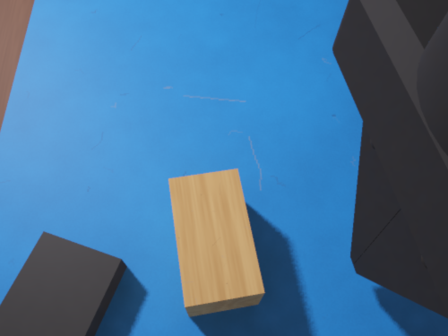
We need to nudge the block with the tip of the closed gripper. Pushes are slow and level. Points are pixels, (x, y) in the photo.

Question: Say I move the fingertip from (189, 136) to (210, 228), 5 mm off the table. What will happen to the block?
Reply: It slides along with almost no turn.
